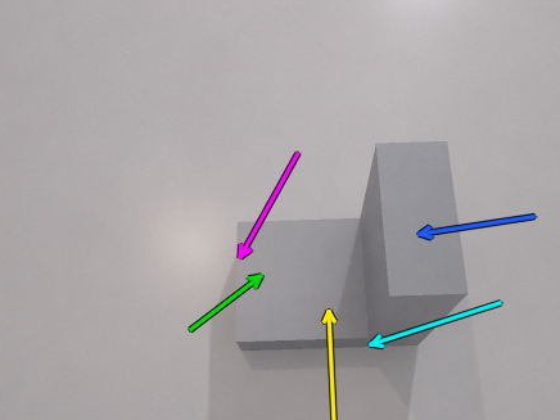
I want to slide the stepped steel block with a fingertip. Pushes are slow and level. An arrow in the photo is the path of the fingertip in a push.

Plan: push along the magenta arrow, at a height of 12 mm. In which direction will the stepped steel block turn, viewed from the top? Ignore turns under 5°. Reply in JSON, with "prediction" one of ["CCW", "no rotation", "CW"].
{"prediction": "CCW"}
